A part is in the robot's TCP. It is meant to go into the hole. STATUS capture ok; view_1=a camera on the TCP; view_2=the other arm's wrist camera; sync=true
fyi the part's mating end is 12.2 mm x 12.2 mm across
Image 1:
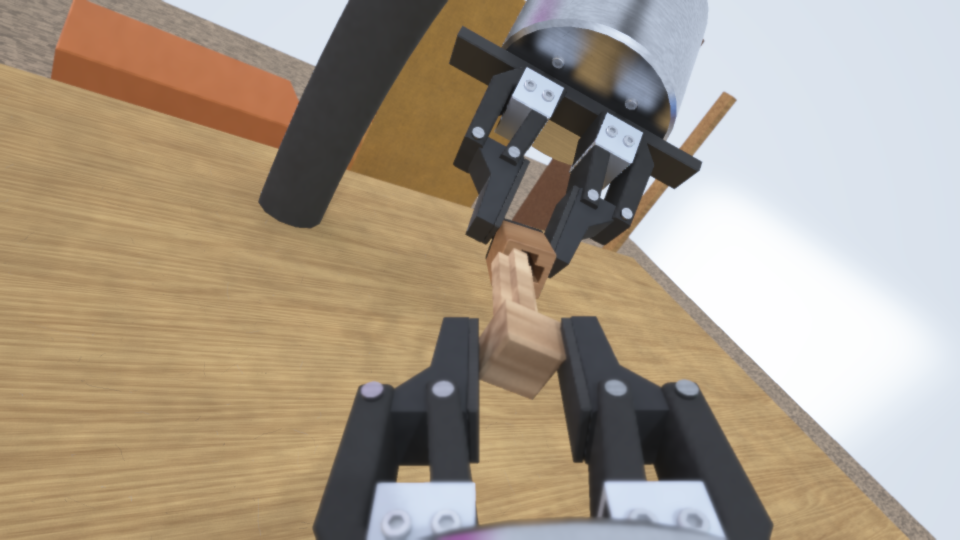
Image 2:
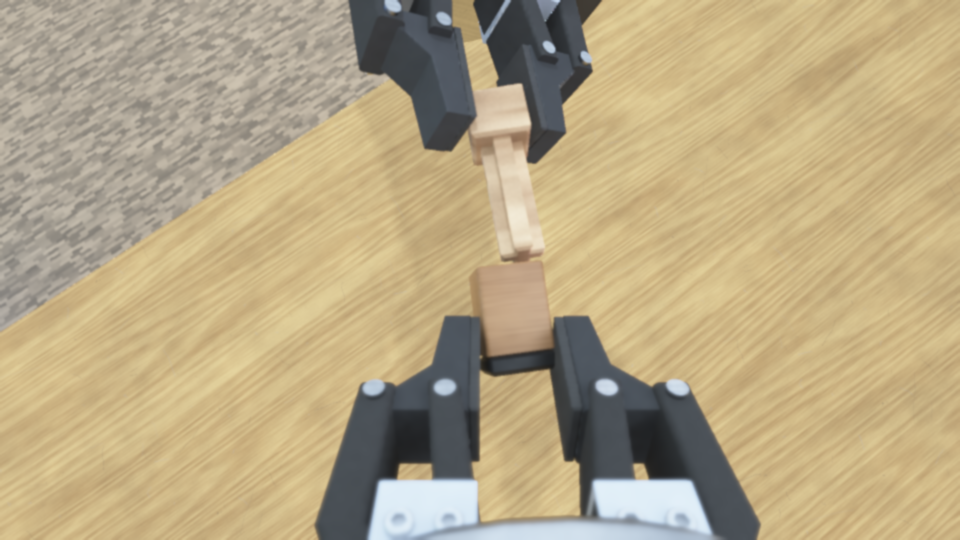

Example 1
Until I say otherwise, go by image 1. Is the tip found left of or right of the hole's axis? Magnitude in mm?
Left, 3.2 mm
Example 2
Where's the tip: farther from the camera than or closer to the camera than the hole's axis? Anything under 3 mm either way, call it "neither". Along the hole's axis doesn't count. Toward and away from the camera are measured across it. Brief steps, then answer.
Image 1: tip at (511, 263), hole at (523, 270)
Image 2: tip at (523, 257), hole at (503, 268)
Let g be the gap along the axis, d the offset away from image 1's camera, and s the offset to the right in image 1
s ≈ -3.2 mm
In image 1 it looks -3.6 mm out along the axis: 0.39 g + 0.92 d + 0.02 s = -3.6
In image 2 it looks 2.3 mm out along the axis: 0.99 g - 0.08 d + 0.1 s = 2.3
Solving: g = 2.3 mm, d = -4.8 mm
Answer: Closer
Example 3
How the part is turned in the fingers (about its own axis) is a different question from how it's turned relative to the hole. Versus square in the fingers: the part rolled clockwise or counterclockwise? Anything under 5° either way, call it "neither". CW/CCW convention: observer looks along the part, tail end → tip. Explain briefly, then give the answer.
Across its tip, its midline runs from (497, 257) to (524, 269)
Square in the fingers, that would run from (495, 263) to (526, 263)
So it's rolled about 28° clockwise
Answer: Clockwise
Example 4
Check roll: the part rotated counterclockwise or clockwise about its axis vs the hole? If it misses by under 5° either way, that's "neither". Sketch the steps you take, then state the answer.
Across its tip, its midline runs from (497, 257) to (524, 269)
Matched to the hole, that would run from (496, 259) to (525, 268)
So it's rolled about 8° clockwise
Answer: Clockwise
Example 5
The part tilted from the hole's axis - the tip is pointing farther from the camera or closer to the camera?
Closer
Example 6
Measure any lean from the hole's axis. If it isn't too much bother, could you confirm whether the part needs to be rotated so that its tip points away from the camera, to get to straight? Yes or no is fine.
Yes
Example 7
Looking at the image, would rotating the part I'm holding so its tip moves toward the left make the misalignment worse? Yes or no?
No
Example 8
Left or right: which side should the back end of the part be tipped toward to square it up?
Right
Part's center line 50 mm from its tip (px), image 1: (520, 368)
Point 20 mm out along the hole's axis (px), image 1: (532, 294)
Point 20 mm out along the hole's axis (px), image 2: (494, 198)
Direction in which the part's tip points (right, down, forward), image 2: [0.16, 0.94, -0.31]
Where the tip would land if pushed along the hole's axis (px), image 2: (524, 265)
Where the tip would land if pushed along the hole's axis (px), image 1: (510, 261)
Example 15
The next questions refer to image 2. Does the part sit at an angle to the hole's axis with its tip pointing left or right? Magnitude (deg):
Right, 3°
